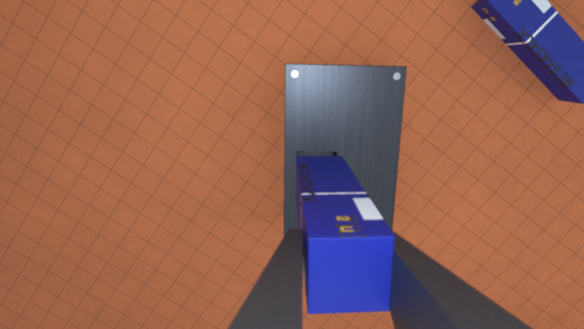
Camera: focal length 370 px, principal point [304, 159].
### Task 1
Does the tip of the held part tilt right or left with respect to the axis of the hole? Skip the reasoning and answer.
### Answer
left

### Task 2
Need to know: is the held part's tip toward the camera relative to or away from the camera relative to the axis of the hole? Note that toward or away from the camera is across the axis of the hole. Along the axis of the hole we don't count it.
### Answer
toward

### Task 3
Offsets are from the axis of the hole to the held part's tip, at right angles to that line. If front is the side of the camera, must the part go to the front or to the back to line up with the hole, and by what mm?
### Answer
To the back, 7.2 mm.
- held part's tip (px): [318, 178]
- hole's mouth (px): [316, 170]
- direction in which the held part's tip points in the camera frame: [-0.06, -0.25, 0.97]
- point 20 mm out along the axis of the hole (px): [317, 181]
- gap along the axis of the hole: 38.2 mm
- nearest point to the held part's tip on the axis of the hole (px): [318, 192]
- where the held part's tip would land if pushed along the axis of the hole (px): [316, 158]
